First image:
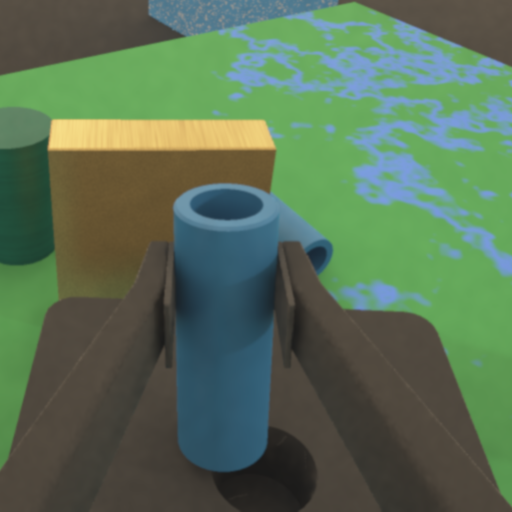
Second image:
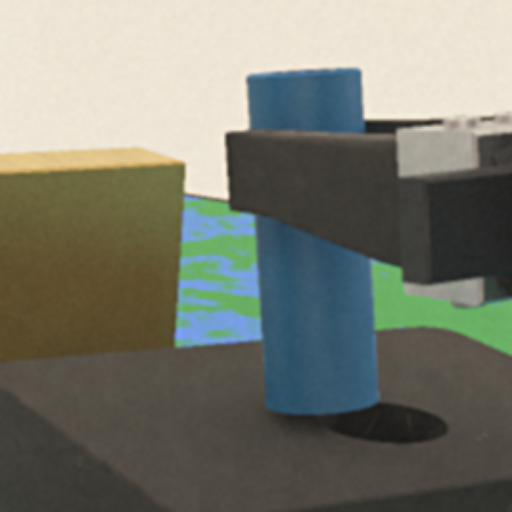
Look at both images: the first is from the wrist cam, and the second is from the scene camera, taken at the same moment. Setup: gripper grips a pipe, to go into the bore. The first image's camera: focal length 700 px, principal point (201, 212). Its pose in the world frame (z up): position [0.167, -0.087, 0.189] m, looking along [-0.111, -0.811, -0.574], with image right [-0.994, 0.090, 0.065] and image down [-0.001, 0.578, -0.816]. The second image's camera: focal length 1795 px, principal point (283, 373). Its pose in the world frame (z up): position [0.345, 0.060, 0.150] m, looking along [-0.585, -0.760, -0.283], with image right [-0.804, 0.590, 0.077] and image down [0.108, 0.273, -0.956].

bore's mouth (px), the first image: (264, 469)
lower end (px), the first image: (222, 437)
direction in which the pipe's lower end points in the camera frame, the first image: [0.00, 0.90, 0.44]
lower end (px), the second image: (322, 402)
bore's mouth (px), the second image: (382, 421)
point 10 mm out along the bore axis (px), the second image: (387, 370)
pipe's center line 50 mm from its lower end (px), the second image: (307, 133)
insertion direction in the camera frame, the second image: [-0.08, 0.96, 0.28]
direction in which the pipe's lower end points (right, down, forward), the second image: [0.06, 0.98, 0.19]
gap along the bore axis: 3 mm
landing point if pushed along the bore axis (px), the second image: (320, 417)
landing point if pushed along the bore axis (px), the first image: (221, 445)
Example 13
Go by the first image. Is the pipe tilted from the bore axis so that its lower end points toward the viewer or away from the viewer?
toward
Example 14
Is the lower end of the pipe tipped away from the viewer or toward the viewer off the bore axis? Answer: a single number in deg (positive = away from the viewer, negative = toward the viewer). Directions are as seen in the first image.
-8
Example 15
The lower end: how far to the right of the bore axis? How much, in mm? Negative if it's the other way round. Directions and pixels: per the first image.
-11
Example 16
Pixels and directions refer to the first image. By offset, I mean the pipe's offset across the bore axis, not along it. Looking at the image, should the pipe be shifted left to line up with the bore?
No
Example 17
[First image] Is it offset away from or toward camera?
Away
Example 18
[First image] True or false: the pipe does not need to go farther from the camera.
True
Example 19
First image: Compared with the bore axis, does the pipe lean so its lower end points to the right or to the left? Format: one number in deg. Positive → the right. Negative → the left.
5
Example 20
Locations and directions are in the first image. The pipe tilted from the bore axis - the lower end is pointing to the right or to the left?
right
